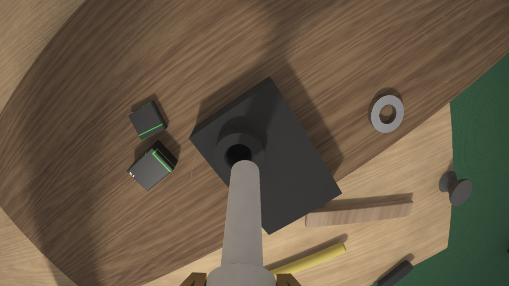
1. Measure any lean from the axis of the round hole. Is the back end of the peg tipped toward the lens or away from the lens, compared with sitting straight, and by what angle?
Away from the lens, 6°
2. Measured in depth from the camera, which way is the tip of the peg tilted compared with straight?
Toward the camera
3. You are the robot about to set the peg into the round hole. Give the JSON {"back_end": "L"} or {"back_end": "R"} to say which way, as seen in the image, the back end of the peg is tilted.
{"back_end": "L"}
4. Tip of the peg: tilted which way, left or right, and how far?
2° to the right
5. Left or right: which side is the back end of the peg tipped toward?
Left
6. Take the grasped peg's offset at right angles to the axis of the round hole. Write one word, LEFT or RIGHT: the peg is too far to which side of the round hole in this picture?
RIGHT
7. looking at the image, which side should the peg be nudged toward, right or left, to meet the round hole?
left
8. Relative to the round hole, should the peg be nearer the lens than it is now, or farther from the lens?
Nearer
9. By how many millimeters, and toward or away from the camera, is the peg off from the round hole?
2.2 mm away from the camera.
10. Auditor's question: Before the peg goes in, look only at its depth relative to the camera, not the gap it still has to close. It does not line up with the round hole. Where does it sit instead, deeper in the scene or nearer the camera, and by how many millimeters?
Deeper in the scene, 2.2 mm
